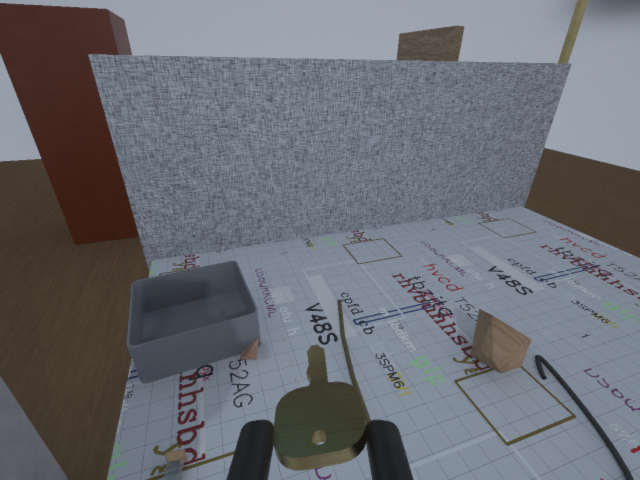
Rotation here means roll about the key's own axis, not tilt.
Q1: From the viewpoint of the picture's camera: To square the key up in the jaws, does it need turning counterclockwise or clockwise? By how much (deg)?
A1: Clockwise, 9°
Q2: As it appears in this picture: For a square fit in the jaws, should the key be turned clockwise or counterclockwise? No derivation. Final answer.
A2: Clockwise
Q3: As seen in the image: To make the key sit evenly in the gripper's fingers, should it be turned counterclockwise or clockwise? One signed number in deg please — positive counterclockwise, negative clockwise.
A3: -9
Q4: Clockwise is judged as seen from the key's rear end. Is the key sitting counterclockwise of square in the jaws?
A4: Yes
